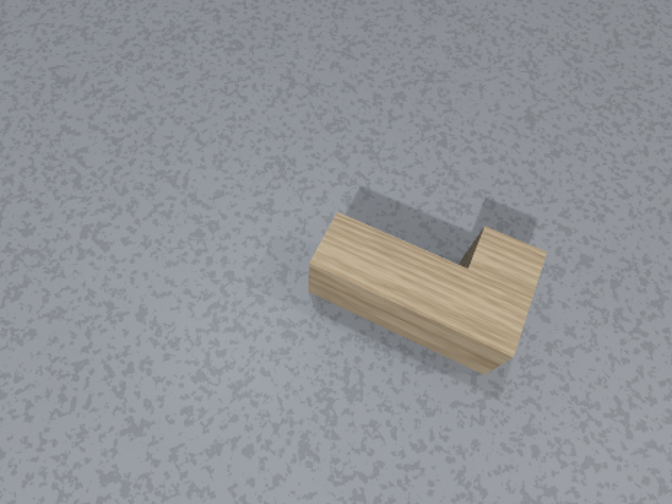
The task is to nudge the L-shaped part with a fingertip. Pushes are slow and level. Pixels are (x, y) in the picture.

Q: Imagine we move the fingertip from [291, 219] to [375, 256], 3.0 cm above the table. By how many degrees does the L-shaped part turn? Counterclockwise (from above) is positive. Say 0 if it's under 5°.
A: 0

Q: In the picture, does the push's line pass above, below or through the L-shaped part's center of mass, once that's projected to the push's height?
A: Through it

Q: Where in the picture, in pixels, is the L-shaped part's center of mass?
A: [428, 290]

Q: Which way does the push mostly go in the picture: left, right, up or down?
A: right
